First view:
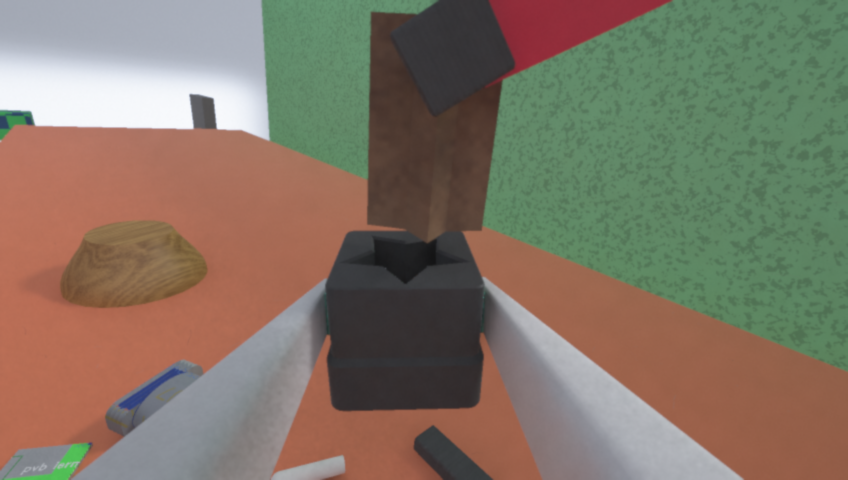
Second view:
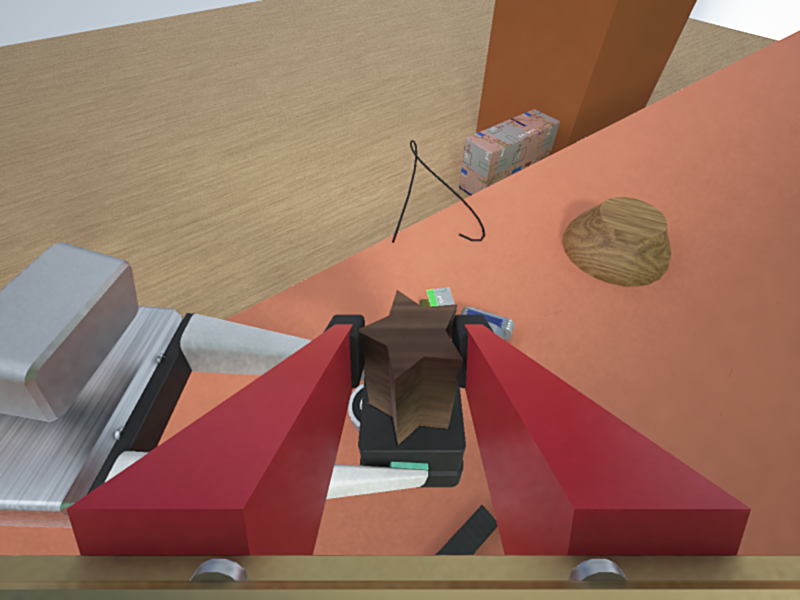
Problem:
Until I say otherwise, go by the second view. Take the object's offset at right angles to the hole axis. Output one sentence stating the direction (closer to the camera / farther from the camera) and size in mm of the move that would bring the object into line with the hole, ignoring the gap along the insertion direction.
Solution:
Move it 5.5 mm farther from the camera.

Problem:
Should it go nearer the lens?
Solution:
No

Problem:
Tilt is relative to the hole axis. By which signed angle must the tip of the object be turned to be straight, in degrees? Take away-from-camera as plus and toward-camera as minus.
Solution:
-3.4°

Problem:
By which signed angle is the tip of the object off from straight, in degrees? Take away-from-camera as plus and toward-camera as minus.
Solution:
+3.4°
